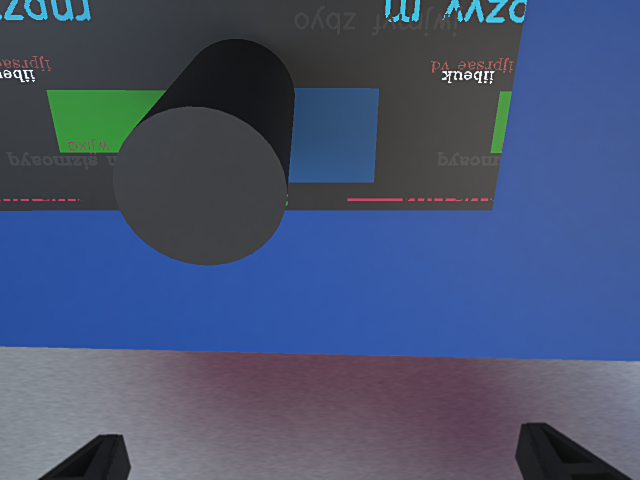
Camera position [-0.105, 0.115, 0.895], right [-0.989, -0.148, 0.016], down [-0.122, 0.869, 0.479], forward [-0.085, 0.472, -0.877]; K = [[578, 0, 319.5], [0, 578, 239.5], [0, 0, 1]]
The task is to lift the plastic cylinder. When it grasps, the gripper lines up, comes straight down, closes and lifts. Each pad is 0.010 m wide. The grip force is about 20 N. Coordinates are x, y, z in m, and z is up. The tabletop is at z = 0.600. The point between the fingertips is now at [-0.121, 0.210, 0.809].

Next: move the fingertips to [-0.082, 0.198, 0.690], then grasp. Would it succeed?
Yes.
